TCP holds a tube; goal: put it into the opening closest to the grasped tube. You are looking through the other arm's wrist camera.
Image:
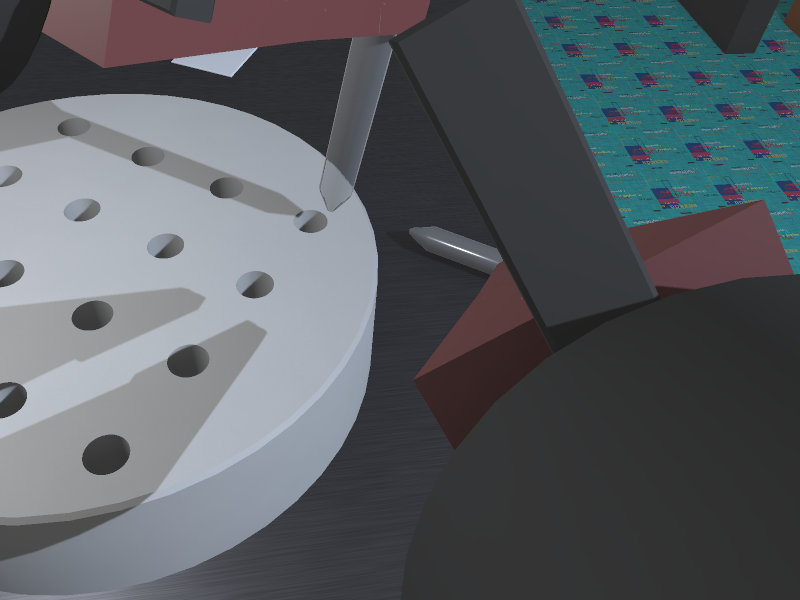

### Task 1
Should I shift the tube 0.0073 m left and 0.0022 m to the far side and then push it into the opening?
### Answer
No. Swing the tube's back end 9° left and 8° to the far side, pivoting on its tip. Then make that move, and slide it straight in.
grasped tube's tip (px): (331, 208)
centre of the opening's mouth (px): (310, 221)
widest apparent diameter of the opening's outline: 34 px
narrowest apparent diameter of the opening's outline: 23 px
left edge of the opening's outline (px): (293, 221)
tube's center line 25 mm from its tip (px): (343, 159)
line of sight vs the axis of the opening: 48°
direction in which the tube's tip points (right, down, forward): [-0.23, 0.55, 0.80]
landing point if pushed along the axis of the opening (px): (330, 225)
